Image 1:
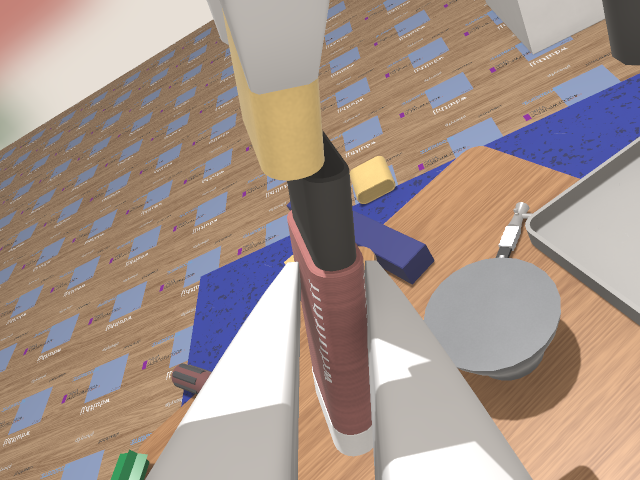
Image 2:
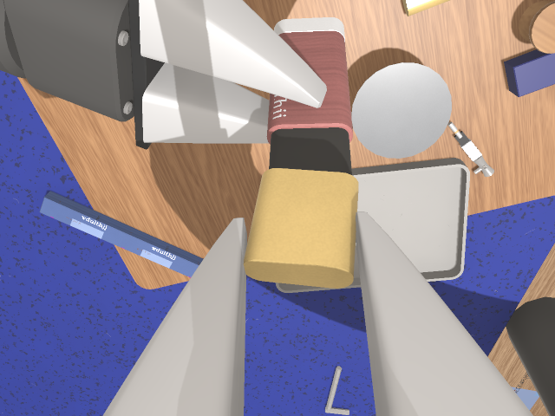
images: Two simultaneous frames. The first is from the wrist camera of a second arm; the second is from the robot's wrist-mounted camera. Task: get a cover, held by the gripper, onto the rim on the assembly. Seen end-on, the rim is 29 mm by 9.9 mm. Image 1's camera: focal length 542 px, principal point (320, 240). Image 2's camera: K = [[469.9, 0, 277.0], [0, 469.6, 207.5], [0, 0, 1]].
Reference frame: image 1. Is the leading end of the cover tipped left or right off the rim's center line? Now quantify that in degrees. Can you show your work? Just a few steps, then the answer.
Leading end at (281, 137)
10 mm back along its center line: (275, 94)
If it were straight, that would be at (273, 92)
The difference has a component of 1.2 px right
At about 5.04 px/mm, that's 1.2 / 5.04 = 0.2 mm
Its rear end leans asin(0.2 / 10) = 1° that way, so its leading end points left
=> Left, 1 deg
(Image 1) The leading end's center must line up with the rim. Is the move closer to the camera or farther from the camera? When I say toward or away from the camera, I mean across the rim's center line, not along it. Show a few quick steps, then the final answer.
Image 1: leading end at (281, 137), rim at (311, 150)
Image 2: leading end at (309, 182), rim at (310, 184)
Let g be the gap along the axis, d the offset away from image 1's camera, and s the offset to the right in image 1
s ≈ -6.1 mm
In image 1 it looks 3.3 mm out along the axis: 0.89 g + 0.45 d + 0.01 s = 3.3
In image 2 it looks -0.1 mm across the axis (right is positive): 0.98 d - 0.18 s = -0.1
Solving: g = 4.4 mm, d = -1.2 mm
=> Farther
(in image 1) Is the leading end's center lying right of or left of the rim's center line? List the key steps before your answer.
Leading end at (281, 137), rim at (311, 150)
Gap along the axis ≈ 4.4 mm
Pushed straight on, it lands at (284, 156)
Its miss has a component of 28.4 px left
Scale that way ≈ 4.62 px/mm
Offset = 28.4 / 4.62 = 6.1 mm
=> Left
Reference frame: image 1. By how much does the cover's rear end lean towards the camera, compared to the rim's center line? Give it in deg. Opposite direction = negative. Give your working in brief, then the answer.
If it were straight, the cover would be seen about 65° from end-on
It's seen about 58° from end-on
Its rear end leans 65 - 58 = 7° closer to the camera, so its leading end points farther from the camera
=> +7
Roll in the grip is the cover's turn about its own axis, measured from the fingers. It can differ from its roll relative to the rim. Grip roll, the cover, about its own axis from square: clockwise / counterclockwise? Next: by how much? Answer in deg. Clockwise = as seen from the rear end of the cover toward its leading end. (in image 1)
0 deg
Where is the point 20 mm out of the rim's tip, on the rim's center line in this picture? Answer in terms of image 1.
(300, 58)
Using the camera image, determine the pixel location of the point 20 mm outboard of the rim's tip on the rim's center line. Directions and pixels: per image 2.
(310, 232)
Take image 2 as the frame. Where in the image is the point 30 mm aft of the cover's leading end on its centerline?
(298, 261)
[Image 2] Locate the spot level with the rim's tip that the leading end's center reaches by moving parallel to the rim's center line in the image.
(309, 172)
